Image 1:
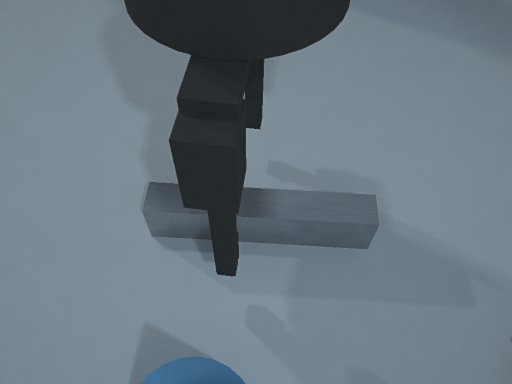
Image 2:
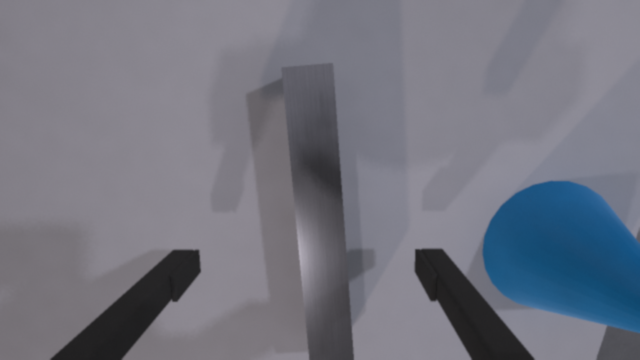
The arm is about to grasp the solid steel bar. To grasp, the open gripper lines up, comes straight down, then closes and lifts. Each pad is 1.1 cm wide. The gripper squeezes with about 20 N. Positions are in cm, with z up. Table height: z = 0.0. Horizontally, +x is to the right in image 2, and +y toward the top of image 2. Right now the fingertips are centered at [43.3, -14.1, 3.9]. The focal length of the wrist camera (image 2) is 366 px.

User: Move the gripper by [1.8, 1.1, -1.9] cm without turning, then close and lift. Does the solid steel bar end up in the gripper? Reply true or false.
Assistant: true

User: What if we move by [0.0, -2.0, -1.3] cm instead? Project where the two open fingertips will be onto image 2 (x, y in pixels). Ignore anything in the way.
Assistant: [211, 289] and [406, 289]

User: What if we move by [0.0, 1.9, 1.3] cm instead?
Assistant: [186, 228] and [424, 226]

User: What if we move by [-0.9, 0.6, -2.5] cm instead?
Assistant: [198, 230] and [385, 229]

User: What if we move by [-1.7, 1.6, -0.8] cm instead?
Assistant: [168, 221] and [375, 220]
